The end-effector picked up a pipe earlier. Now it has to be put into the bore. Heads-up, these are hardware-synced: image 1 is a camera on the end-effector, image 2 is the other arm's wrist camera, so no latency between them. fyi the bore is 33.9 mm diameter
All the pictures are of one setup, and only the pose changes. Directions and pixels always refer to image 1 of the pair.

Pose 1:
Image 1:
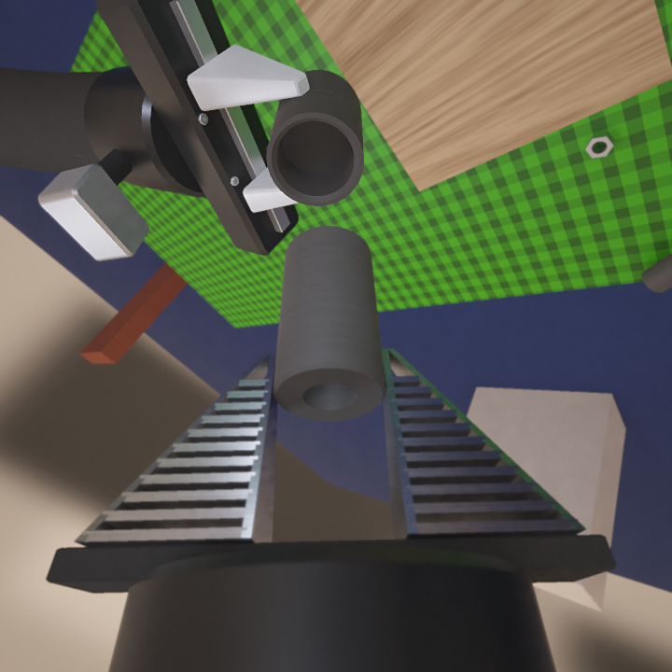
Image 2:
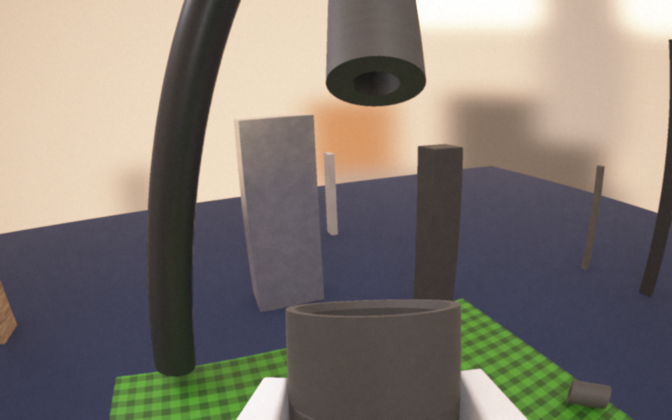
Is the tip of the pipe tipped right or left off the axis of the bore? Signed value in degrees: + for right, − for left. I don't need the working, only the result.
-2
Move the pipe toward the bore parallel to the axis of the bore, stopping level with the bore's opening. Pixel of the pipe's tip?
(332, 167)

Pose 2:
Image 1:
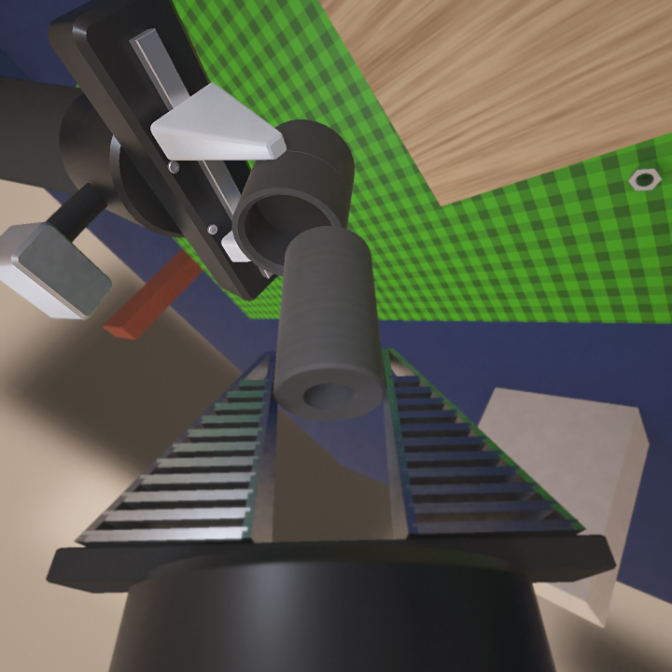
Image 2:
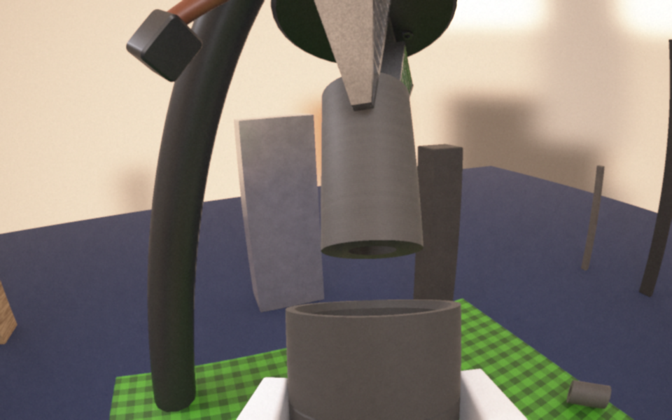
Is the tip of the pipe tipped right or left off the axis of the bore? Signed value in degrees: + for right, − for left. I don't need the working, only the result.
-7
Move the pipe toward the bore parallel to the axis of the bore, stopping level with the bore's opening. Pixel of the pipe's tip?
(333, 233)

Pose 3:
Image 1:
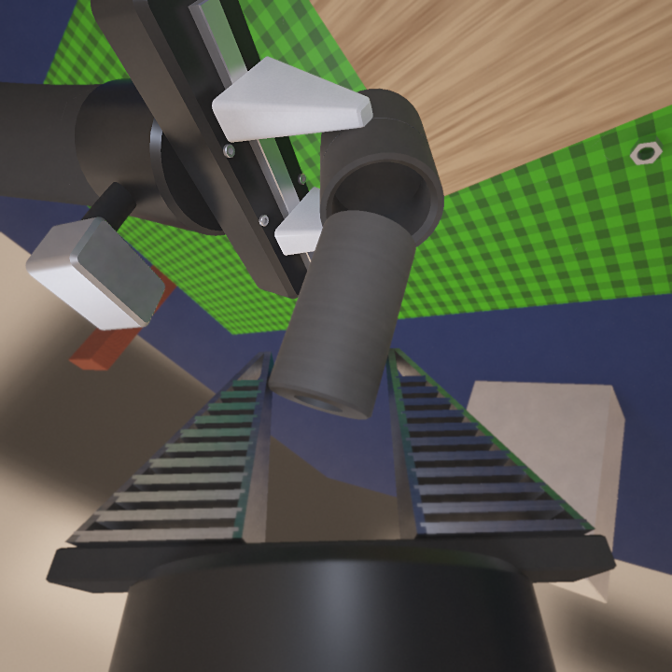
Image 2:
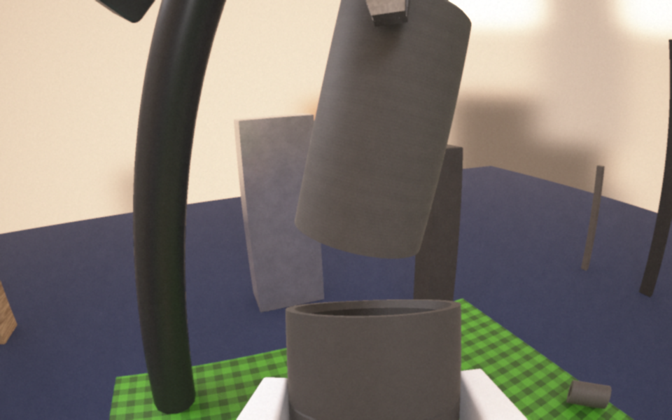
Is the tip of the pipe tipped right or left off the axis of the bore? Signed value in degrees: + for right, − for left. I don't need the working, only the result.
21
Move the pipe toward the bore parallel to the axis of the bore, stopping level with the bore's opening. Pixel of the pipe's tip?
(365, 207)

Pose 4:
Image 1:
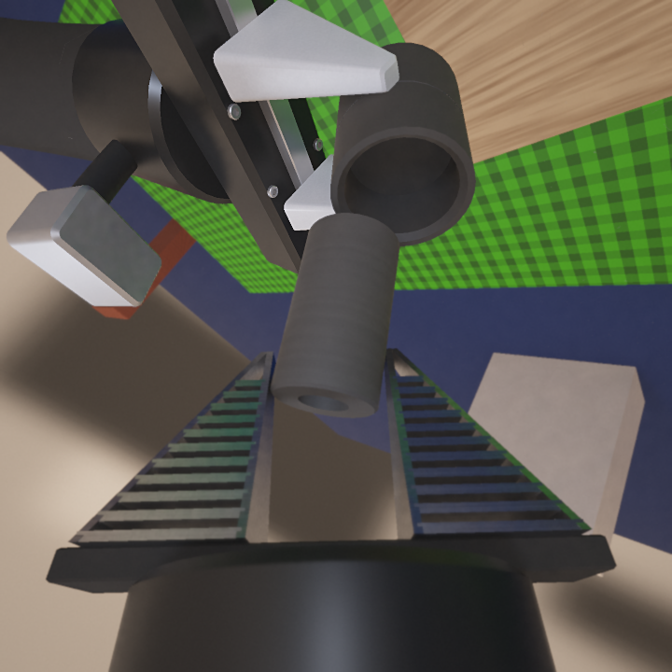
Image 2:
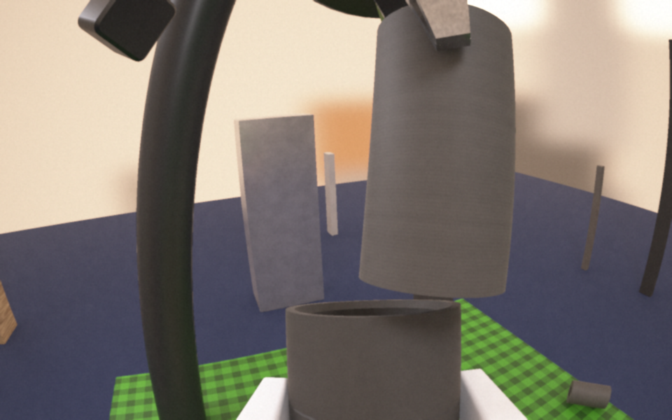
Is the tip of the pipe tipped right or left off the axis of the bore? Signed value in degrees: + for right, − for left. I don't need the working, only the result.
7
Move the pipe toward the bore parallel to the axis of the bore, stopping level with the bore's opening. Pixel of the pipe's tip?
(354, 231)

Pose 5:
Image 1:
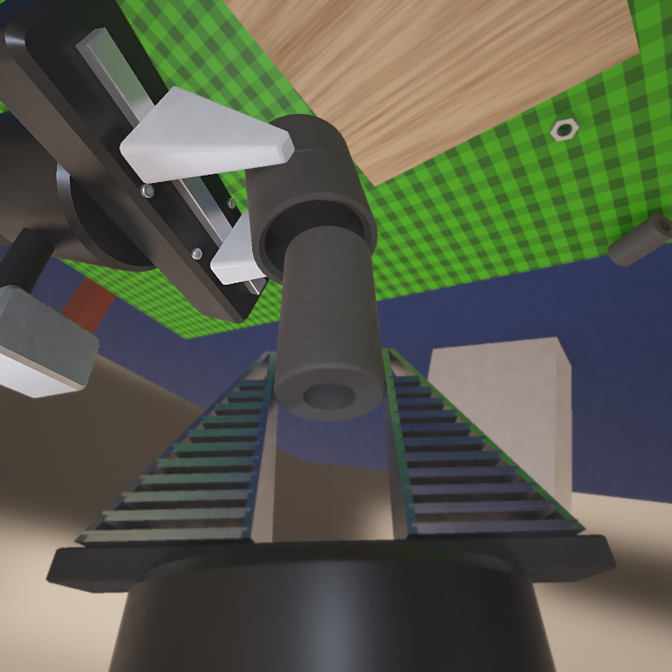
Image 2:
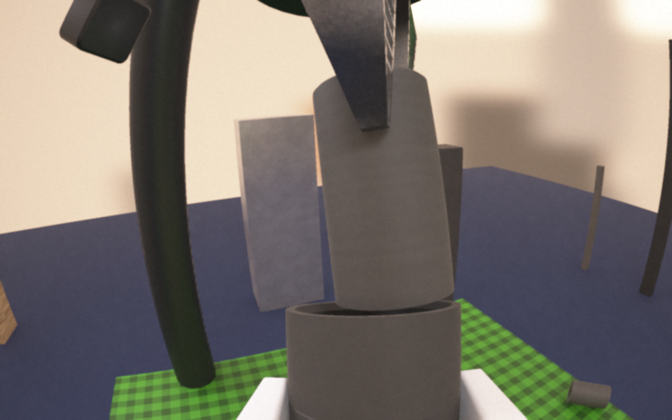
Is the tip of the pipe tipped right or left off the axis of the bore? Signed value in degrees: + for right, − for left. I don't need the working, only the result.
9
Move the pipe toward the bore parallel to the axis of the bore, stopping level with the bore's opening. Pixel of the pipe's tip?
(327, 256)

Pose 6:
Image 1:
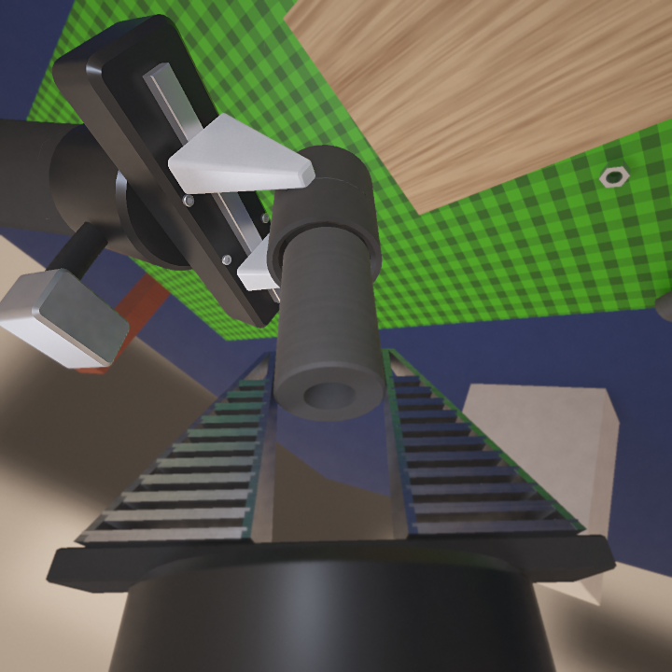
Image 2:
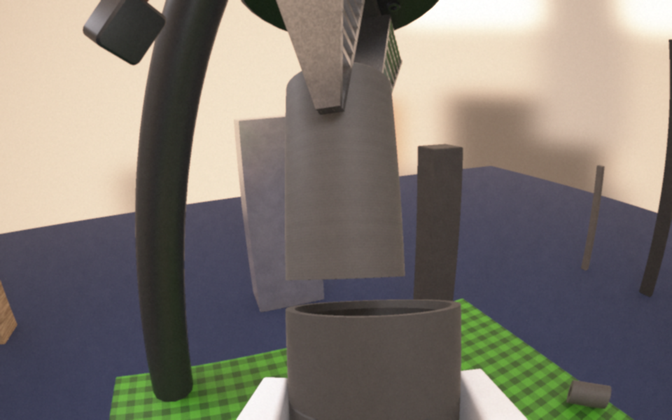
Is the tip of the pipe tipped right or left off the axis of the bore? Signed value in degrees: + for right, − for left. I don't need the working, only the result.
-1
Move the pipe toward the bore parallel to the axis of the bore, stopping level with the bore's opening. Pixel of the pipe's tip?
(326, 249)
